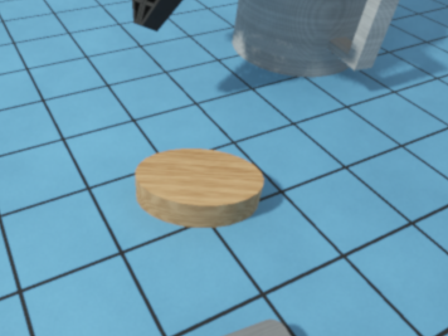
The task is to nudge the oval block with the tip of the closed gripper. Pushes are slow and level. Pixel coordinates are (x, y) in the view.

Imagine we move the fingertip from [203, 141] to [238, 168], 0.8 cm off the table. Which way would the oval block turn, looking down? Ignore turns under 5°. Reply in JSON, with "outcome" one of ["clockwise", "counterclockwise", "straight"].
{"outcome": "clockwise"}
